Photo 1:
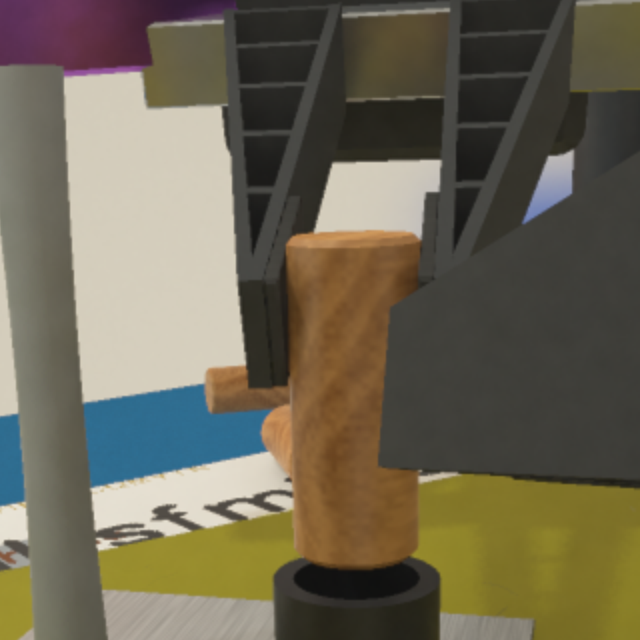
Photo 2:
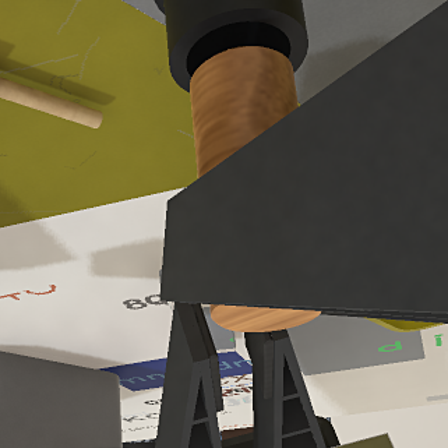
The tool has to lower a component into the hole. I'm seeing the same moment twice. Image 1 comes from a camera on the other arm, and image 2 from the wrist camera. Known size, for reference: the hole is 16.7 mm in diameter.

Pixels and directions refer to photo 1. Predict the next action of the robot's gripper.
It's lined up and straight, so slide it straight in.
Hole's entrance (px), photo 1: (356, 576)
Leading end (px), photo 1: (356, 550)
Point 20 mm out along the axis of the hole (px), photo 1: (354, 428)
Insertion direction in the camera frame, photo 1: [0.03, 0.95, 0.30]
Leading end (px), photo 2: (240, 77)
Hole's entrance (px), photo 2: (237, 58)
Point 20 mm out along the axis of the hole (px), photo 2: (250, 167)
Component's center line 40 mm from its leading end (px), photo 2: (268, 313)
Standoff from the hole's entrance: 3.7 mm
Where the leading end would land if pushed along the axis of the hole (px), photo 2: (238, 57)
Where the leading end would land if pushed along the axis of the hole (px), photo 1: (356, 576)
